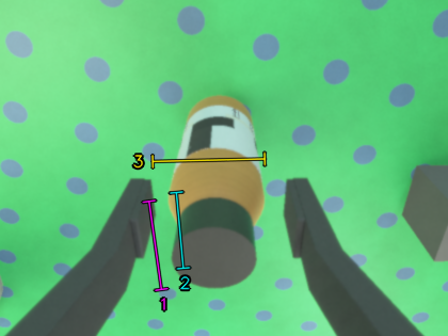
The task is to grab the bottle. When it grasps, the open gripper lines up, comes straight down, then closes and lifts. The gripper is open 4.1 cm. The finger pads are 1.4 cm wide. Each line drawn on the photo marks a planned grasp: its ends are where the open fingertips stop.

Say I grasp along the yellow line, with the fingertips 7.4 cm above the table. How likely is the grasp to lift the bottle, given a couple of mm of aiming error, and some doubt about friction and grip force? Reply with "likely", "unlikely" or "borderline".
unlikely
